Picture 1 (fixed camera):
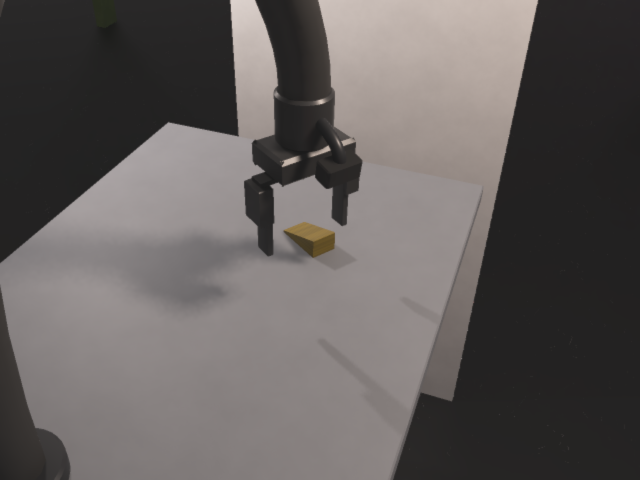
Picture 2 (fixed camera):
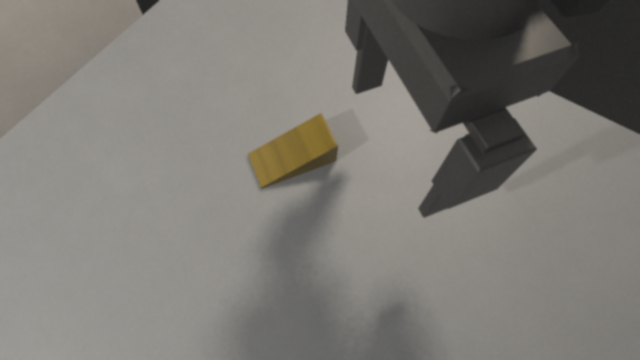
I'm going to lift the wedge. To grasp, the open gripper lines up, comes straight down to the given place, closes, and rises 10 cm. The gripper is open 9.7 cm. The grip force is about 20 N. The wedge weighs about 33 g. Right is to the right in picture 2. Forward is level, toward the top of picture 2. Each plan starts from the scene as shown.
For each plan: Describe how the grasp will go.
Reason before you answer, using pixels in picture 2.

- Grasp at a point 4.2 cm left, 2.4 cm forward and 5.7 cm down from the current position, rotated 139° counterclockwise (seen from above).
Open fingertips: (317, 202) and (350, 107)
Their height above the table: 1.1 cm
Way in: clear.
The fingers overlap it by 1.6 cm from their tips.
They meet a corner or a slope.
That's too steep for friction to hold.
Answer: It slips out as the fingers close.

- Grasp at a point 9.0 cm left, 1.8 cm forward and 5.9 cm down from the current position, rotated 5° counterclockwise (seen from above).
Open fingertips: (255, 116) and (303, 207)
Their height above the table: 0.9 cm
Way in: clear.
The fingers overlap it by 0.6 cm from their tips.
Width at the pads: 3.5 cm
Once gripped, the pads press on it about 5° from head-on.
Weight: about 33 g
Center of mass: (301, 149), 1.9 cm horizontally from the middle of where it's gripped
The pads can hold that.
Answer: It's held firmly, and lifts cleanly.
